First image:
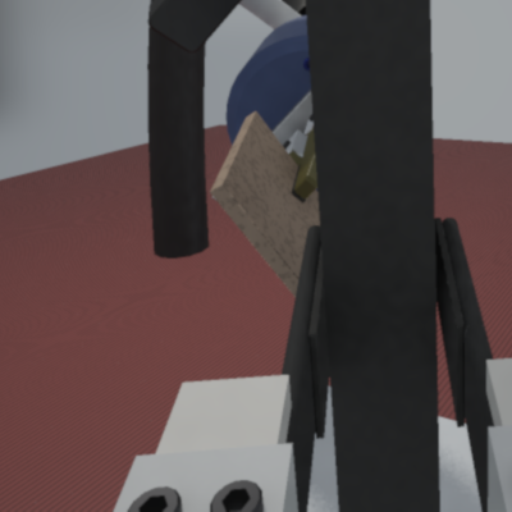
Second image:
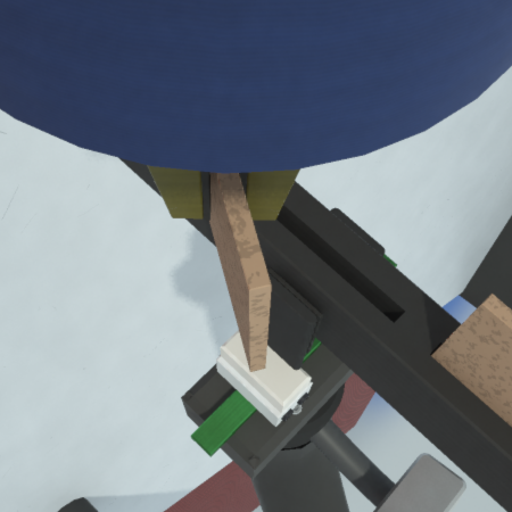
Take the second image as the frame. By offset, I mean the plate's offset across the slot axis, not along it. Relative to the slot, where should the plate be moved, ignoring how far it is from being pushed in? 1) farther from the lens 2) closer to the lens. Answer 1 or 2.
1
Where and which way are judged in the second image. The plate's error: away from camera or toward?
Toward the camera.
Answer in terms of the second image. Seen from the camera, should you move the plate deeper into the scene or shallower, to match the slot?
Deeper
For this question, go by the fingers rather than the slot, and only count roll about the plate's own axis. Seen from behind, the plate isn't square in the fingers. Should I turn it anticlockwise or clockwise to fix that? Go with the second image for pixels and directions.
clockwise
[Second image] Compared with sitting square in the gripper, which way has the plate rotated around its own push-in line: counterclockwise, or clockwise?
It has rotated counterclockwise, by 14 degrees.
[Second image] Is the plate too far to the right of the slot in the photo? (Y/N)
N
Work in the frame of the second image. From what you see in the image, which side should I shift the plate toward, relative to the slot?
The right
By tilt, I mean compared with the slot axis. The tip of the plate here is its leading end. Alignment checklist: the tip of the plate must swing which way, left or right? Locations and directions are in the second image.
left
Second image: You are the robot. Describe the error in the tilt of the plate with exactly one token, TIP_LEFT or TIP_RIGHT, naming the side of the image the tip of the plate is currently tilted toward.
TIP_RIGHT
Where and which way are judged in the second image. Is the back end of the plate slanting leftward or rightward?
It slants leftward.
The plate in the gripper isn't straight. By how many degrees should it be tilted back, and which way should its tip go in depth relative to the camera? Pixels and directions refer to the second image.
5°, tip toward the camera
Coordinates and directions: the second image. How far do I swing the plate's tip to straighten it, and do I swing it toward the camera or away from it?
5°, toward the camera
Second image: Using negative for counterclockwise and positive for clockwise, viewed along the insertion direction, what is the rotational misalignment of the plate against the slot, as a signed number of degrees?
+31°
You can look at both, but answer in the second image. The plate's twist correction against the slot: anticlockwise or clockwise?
The twist correction is anticlockwise.
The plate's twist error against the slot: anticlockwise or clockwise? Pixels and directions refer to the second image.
The twist error is clockwise.
